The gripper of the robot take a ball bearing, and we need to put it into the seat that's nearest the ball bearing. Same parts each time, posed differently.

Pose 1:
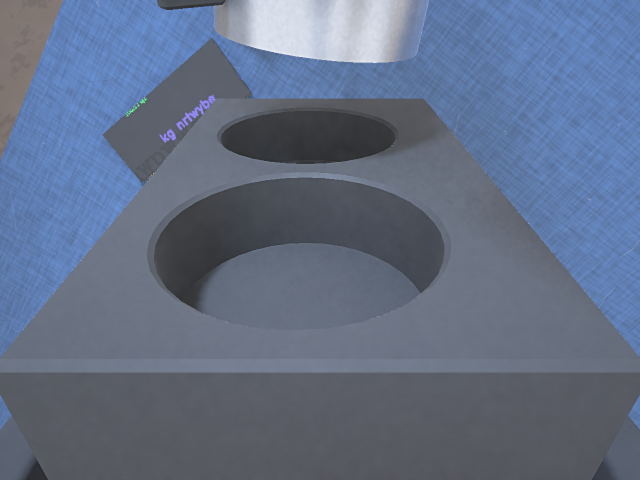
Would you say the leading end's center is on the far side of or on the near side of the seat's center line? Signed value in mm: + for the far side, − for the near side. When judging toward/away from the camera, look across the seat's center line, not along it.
-6.1
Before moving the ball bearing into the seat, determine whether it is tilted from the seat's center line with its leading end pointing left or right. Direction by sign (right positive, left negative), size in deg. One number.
-6
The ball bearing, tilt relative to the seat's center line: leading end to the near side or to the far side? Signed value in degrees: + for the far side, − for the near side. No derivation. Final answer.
3

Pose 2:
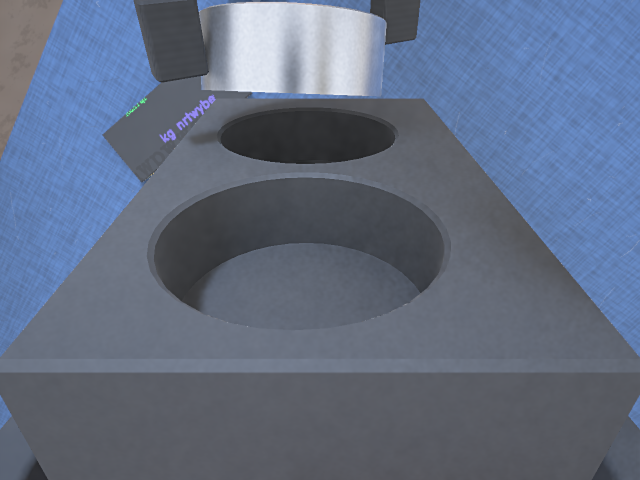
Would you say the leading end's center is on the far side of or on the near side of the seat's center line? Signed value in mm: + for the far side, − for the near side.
1.5
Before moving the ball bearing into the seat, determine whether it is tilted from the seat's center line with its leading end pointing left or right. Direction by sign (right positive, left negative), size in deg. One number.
-3
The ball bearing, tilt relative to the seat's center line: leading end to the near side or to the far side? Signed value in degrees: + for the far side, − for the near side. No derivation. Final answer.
-13

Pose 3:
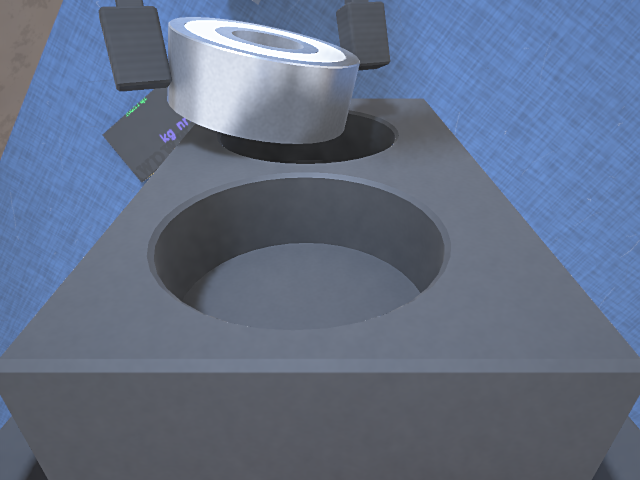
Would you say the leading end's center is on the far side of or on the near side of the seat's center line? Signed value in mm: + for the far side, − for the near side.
1.3
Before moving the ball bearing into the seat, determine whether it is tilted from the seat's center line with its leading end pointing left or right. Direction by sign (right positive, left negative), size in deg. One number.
-11
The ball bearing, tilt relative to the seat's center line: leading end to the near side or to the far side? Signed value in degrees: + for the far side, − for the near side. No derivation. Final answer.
2

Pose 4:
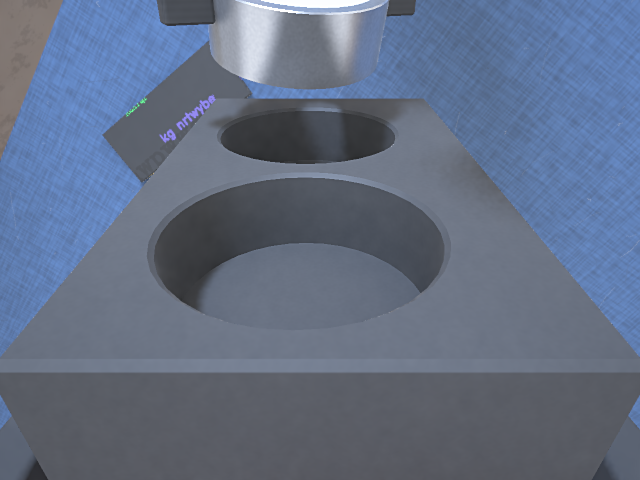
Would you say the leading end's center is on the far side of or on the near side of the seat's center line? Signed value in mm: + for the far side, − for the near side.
14.1
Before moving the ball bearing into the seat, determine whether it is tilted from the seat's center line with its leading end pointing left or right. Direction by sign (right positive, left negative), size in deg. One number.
-5
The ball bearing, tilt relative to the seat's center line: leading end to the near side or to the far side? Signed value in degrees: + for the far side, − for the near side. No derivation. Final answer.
13

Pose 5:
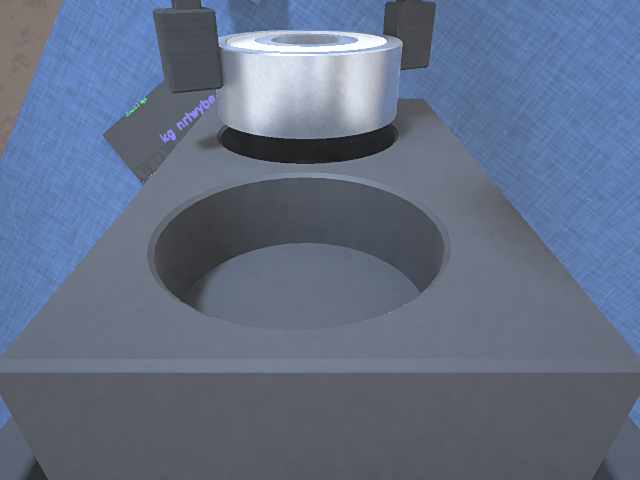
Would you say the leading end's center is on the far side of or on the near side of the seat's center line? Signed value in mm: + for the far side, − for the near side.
0.0
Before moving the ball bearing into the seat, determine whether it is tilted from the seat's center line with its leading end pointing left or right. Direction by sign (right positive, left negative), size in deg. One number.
0
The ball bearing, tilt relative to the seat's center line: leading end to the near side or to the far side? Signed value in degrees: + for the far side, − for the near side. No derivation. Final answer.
0
